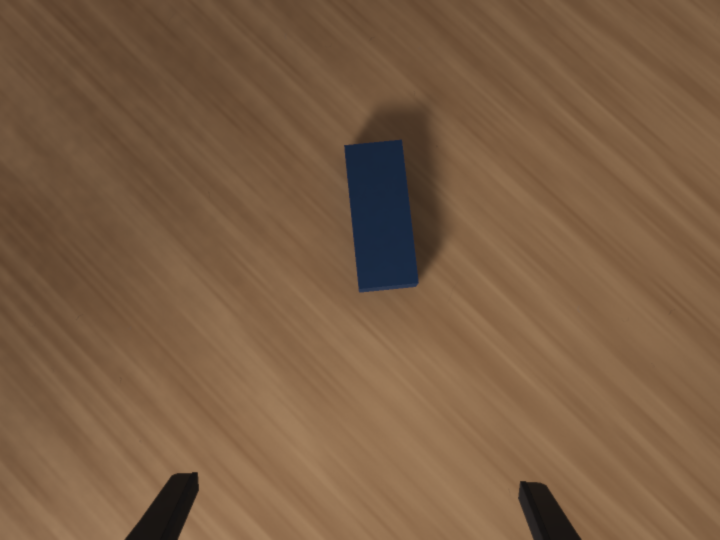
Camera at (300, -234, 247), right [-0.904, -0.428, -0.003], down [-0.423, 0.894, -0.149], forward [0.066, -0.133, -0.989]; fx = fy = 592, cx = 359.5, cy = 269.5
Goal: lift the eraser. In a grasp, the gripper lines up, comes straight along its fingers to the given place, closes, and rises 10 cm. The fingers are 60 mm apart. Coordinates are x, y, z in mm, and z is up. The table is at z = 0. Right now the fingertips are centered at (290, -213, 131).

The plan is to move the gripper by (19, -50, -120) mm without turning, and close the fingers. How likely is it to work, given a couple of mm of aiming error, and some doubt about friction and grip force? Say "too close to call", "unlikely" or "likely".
too close to call

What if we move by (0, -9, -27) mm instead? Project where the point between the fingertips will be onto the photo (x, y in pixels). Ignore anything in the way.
(376, 422)

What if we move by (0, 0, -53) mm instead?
(359, 444)
